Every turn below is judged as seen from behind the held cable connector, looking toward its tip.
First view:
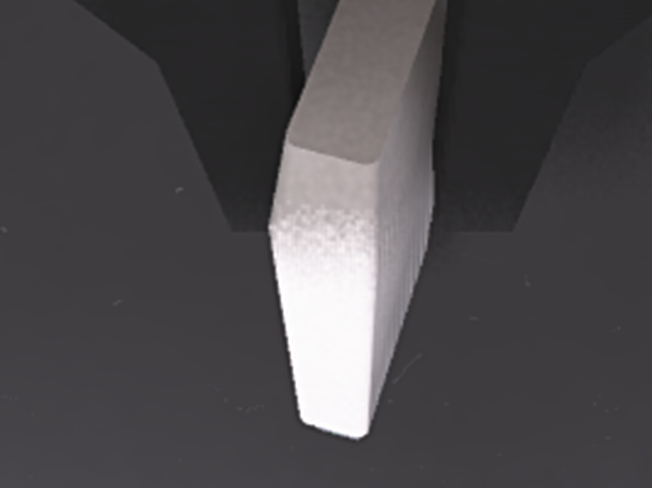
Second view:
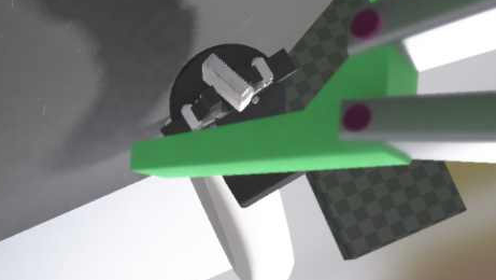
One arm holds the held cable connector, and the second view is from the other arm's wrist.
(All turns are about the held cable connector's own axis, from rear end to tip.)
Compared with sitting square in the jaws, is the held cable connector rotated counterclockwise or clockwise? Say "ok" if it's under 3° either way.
clockwise
